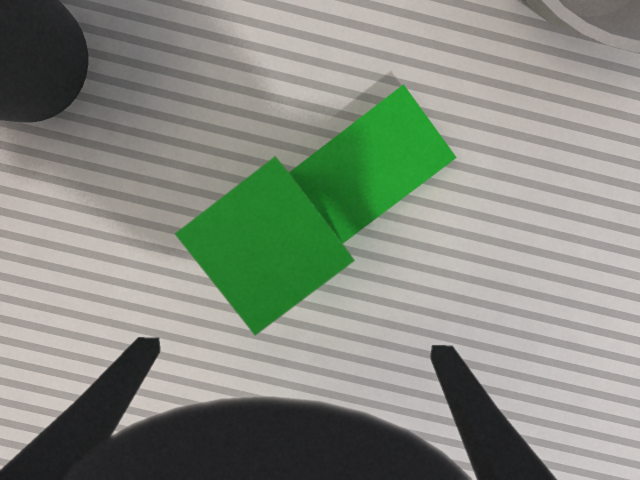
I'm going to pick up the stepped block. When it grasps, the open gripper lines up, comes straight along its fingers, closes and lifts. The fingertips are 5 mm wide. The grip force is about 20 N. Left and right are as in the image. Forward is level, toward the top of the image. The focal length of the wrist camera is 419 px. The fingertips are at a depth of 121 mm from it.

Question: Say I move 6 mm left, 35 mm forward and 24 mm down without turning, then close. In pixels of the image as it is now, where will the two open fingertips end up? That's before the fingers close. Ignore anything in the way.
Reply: [165, 218] and [396, 225]

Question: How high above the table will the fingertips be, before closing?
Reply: 31 mm

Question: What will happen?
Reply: It's held firmly, and lifts cleanly.

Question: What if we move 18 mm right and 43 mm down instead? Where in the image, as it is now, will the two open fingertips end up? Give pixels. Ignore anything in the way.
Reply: [247, 306] and [446, 311]

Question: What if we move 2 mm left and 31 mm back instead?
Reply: [155, 445] and [421, 452]

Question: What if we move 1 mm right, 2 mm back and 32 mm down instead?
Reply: [195, 319] and [409, 324]

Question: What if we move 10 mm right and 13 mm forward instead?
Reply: [193, 298] and [466, 306]

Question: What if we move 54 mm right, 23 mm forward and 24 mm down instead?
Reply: [342, 253] and [570, 259]

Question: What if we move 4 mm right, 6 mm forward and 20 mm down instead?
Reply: [195, 305] and [428, 312]
